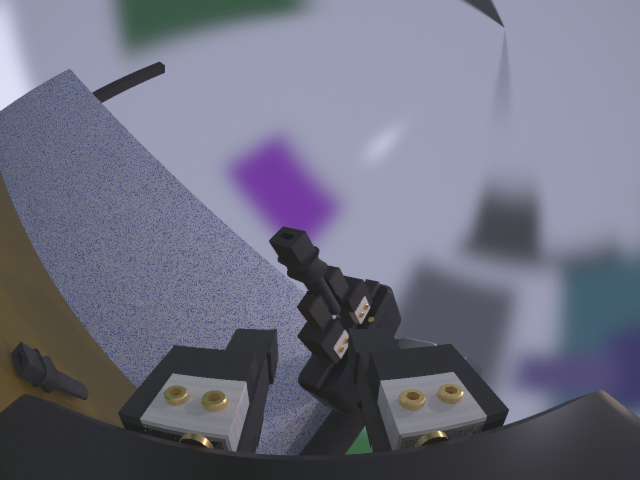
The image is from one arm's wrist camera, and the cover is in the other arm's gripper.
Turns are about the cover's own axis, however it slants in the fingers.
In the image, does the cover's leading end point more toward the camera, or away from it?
Toward

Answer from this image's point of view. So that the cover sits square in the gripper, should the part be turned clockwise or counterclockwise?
Counterclockwise
